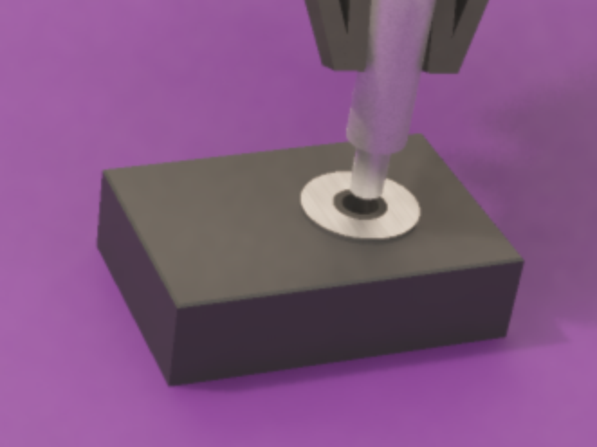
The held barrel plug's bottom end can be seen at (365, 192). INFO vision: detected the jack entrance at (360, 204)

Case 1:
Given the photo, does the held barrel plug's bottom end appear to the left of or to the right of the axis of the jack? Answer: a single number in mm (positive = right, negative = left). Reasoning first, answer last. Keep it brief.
Tip at (365, 192), jack at (360, 204)
Gap along the axis ≈ 2.1 mm
Pushed straight in, it lands at (363, 203)
Its miss has a component of 3.4 px right
Scale that way ≈ 6.19 px/mm
Offset = 3.4 / 6.19 = 0.5 mm
Answer: +0.5

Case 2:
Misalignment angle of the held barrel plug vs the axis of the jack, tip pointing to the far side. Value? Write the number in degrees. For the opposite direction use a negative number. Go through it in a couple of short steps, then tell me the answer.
If it were straight, the held barrel plug would be seen about 57° from end-on
It's seen about 55° from end-on
Its top leans 57 - 55 = 2° to the near side, so its tip points to the far side
Answer: +2

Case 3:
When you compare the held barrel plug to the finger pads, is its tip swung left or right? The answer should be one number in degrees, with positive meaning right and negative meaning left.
0
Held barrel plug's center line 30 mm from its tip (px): (396, 34)
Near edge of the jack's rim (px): (358, 214)
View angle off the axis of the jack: 57°
